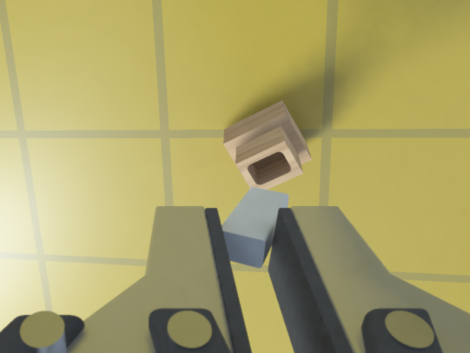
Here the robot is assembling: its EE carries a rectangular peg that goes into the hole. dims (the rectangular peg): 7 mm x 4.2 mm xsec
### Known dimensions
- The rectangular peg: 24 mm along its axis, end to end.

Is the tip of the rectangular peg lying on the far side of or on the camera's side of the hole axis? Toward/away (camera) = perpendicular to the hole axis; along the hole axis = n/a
Far side
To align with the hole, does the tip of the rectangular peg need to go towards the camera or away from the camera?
Towards
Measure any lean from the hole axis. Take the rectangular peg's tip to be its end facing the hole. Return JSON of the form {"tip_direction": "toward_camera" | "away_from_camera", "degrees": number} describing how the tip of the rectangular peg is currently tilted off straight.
{"tip_direction": "away_from_camera", "degrees": 13}
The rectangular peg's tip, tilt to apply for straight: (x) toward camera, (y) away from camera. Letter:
x
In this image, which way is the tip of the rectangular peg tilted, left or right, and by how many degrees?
Right, 11 degrees
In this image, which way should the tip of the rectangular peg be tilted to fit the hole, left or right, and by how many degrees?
Left, 11 degrees
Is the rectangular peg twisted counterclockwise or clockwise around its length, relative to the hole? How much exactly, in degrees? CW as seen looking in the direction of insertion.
34° clockwise
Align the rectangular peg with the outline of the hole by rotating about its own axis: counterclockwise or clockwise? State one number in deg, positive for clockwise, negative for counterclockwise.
-34
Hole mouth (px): x=269, y=168
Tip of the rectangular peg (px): x=267, y=201
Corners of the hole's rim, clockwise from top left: x=245, y=166, x=281, y=150, x=293, y=170, x=257, y=186
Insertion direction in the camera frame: [0.20, -0.33, 0.92]
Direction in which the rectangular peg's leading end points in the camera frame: [0.42, -0.13, 0.90]
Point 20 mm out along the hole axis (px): x=275, y=219
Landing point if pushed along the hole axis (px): x=264, y=171
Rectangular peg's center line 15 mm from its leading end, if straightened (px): x=272, y=248
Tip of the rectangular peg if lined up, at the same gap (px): x=272, y=197
